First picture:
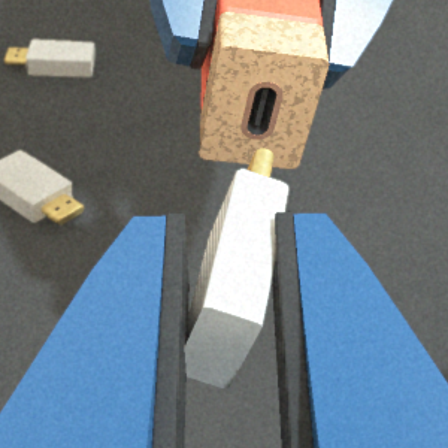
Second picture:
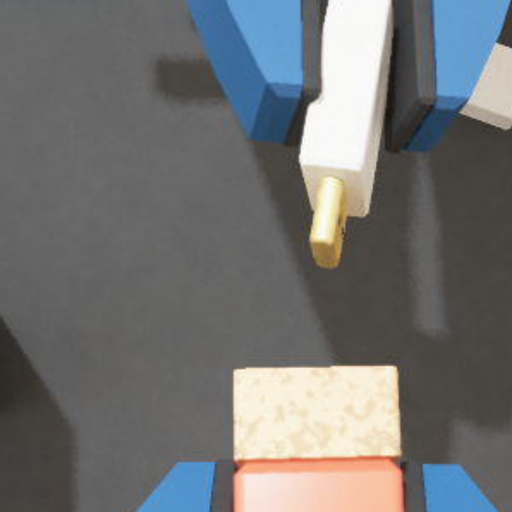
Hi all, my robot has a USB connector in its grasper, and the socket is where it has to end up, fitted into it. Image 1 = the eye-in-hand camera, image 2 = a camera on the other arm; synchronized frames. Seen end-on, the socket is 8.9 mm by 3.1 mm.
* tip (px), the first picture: (257, 170)
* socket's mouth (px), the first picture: (261, 111)
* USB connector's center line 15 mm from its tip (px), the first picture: (236, 259)
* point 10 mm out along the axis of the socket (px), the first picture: (264, 160)
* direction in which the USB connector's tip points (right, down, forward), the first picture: [0.15, -0.62, 0.77]
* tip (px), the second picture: (323, 255)
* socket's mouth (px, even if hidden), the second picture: (313, 388)
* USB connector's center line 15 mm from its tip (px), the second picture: (346, 121)
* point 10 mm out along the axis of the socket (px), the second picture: (311, 292)
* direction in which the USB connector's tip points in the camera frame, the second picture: [-0.16, 0.96, -0.23]
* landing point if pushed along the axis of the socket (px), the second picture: (327, 385)
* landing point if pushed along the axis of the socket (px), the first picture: (253, 102)
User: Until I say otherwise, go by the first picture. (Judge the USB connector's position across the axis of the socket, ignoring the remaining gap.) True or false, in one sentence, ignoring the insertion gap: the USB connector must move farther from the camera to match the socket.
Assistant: True, it must move farther from the camera.
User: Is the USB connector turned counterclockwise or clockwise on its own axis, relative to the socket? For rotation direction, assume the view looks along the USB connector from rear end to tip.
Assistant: clockwise
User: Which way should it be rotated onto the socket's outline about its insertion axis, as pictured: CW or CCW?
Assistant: CCW
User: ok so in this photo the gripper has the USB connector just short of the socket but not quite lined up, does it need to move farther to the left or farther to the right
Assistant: farther to the right
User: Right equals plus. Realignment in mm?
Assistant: 1.0 mm
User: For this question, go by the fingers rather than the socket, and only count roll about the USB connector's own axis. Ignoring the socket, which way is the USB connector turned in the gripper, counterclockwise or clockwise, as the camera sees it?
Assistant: It's turned clockwise in the gripper.
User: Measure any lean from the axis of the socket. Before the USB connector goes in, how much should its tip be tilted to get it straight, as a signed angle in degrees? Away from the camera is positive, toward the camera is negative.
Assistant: -2°
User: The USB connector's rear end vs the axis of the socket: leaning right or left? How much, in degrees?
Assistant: 11 degrees left
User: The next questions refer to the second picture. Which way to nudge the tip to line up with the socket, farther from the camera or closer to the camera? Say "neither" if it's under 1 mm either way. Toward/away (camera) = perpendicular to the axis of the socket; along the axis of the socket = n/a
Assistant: farther
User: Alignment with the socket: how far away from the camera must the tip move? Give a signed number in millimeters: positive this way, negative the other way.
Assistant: 1.4
